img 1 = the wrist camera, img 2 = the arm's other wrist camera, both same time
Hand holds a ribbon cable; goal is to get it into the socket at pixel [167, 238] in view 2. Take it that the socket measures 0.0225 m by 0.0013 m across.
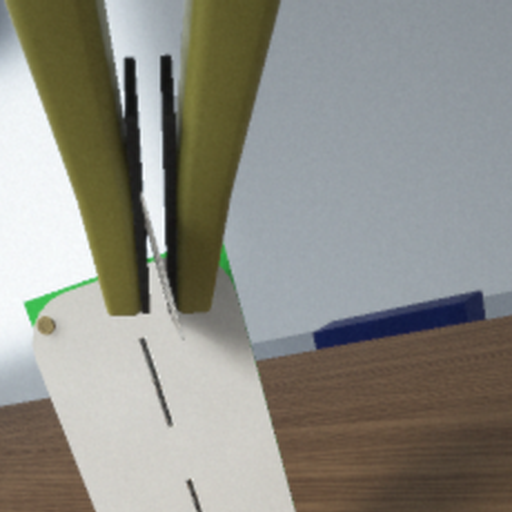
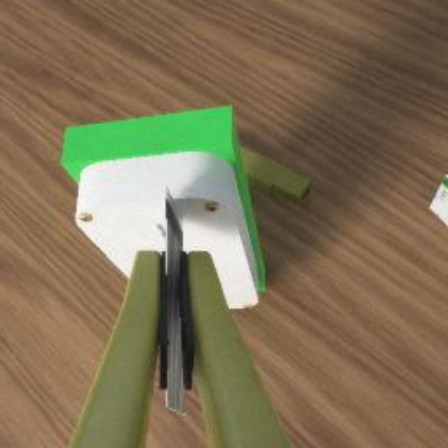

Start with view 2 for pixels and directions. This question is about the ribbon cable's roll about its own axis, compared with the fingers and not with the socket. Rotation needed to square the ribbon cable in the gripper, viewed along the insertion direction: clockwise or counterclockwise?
Clockwise
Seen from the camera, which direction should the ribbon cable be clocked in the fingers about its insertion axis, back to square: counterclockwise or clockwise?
clockwise
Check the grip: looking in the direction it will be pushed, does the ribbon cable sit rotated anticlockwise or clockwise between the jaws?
It sits rotated anticlockwise between the jaws.
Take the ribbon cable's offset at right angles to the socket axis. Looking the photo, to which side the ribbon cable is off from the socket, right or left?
Right
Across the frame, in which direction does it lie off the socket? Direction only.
right
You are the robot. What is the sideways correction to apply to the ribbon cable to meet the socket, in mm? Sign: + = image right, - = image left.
-2.0 mm
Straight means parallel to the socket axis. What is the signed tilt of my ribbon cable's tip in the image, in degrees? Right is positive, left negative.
-2°
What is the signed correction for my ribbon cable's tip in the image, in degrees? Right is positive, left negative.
2°
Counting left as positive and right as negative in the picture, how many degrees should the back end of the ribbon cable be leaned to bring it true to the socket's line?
2°
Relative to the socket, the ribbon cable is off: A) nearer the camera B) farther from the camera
A
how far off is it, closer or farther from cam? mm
closer, 25.5 mm
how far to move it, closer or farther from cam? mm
farther, 25.5 mm
